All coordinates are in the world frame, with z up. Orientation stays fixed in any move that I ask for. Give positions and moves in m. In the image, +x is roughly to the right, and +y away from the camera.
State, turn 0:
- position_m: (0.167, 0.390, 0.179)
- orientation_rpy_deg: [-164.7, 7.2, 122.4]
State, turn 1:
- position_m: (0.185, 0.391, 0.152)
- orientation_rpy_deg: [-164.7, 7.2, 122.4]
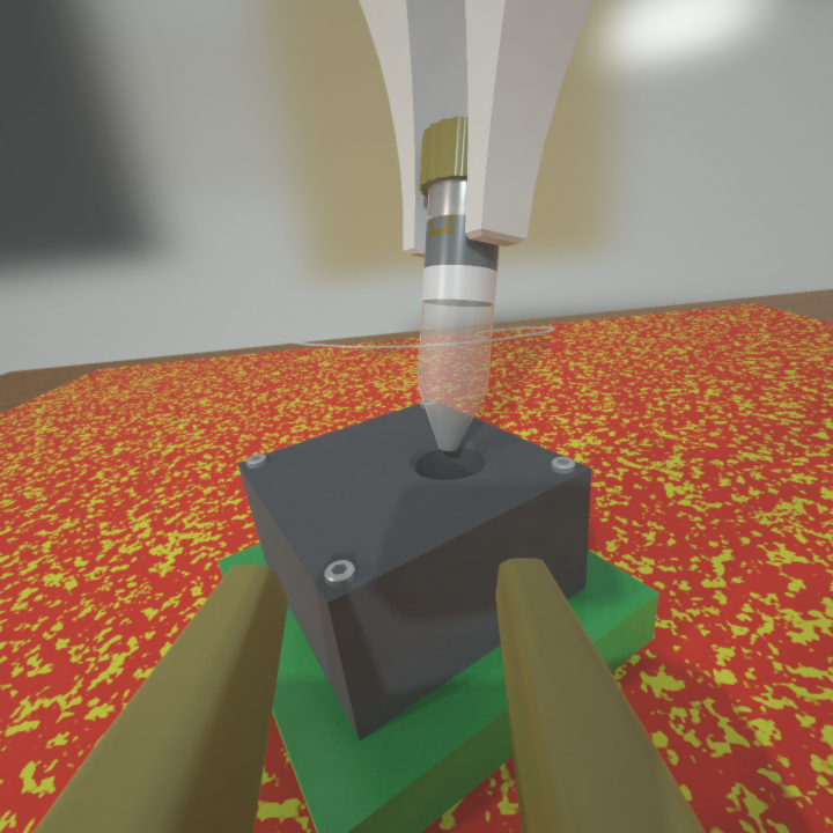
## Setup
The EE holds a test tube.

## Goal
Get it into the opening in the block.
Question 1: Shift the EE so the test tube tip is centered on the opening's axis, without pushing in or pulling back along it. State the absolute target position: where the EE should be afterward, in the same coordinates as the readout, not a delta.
(0.185, 0.391, 0.152)
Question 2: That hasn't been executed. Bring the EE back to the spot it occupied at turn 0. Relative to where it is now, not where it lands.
(-0.018, -0.001, 0.027)
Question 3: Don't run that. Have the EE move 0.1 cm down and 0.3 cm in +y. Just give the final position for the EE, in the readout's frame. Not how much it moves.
(0.185, 0.394, 0.151)
